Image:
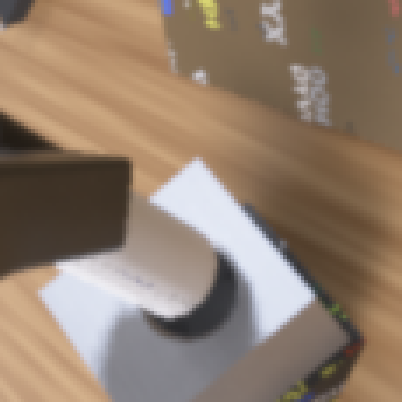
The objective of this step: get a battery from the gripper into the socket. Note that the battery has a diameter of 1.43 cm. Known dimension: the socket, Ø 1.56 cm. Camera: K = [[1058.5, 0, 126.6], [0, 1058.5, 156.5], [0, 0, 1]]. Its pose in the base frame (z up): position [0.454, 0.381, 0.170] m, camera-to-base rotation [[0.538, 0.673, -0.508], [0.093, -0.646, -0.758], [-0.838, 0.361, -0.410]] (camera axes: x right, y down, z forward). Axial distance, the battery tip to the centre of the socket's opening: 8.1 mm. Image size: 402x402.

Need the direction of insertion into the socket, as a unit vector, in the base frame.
[0.00, -0.85, -0.52]

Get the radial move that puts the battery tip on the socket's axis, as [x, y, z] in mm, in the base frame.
[-0.2, -0.5, 0.8]

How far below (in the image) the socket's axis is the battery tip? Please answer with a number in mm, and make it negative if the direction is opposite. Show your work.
Tip at (177, 271), socket at (188, 287)
Gap along the axis ≈ 8.1 mm
Pushed straight in, it lands at (193, 284)
Its miss has a component of 2.5 px toward the top of the picture
Scale that way ≈ 6.05 px/mm
Offset = 2.5 / 6.05 = 0.4 mm
Answer: -0.4

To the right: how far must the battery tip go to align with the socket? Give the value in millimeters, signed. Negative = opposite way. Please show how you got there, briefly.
Tip at (177, 271), socket at (188, 287)
Gap along the axis ≈ 8.1 mm
Pushed straight in, it lands at (193, 284)
Its miss has a component of 5.1 px to the right
Scale that way ≈ 5.98 px/mm
Offset = 5.1 / 5.98 = 0.9 mm
Answer: -0.9

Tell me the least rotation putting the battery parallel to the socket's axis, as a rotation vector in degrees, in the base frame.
[-10, 5, -9]

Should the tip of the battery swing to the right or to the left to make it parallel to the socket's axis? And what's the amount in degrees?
left, 14 deg

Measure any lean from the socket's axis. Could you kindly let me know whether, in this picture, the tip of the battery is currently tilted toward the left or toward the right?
The tip is tilted toward the right.

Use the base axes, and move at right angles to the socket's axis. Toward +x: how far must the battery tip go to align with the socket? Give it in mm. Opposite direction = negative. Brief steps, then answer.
Move to the right ≈ -0.9 mm, along [0.58, 0.43, -0.70]
Move toward the bottom of the picture ≈ 0.4 mm, along [0.82, -0.30, 0.49]
x: -0.9 × 0.58 + 0.4 × 0.82 = -0.2 mm
Answer: -0.2
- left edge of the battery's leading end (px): (139, 279)
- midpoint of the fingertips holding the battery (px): (15, 188)
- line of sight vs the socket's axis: 23 deg
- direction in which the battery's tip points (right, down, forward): [0.57, 0.36, 0.74]
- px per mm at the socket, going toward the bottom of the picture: 6.1
